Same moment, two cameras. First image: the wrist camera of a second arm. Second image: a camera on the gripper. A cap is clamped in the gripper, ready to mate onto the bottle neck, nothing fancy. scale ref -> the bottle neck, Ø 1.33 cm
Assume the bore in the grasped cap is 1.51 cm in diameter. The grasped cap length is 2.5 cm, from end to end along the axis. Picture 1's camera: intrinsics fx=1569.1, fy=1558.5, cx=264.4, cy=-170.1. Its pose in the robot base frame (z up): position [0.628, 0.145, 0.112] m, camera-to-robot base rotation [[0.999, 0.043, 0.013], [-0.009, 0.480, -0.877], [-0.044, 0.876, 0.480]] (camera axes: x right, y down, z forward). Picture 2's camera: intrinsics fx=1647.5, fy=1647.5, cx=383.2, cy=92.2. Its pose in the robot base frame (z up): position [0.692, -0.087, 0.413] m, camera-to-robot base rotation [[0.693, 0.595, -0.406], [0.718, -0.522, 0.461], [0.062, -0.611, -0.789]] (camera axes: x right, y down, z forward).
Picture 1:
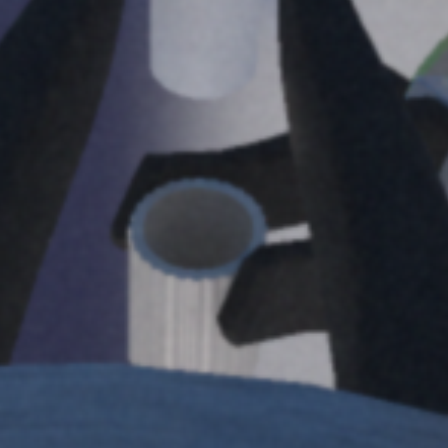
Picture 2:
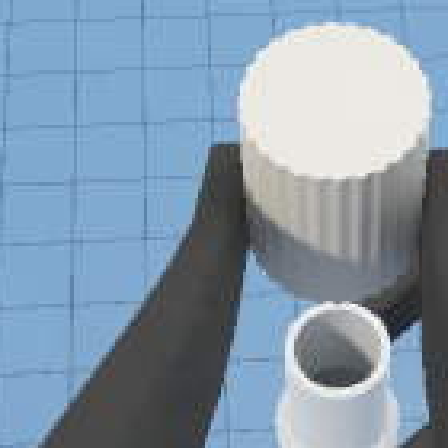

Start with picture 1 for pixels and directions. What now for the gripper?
It's lined up and straight, so guide it straight on.
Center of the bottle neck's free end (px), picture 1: (203, 64)
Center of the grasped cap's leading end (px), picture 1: (198, 227)
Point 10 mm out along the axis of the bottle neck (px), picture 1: (201, 123)
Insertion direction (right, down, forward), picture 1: [0.04, -0.85, -0.53]
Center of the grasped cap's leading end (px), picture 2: (334, 228)
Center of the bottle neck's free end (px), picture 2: (337, 348)
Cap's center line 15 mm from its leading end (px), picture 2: (334, 153)
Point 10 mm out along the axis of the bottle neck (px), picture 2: (337, 310)
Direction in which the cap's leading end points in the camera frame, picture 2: [-0.03, 0.58, 0.81]
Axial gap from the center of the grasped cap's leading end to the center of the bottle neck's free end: 29.3 mm
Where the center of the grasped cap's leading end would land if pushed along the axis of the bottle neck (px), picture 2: (334, 349)
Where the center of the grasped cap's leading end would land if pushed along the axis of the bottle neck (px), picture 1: (202, 62)
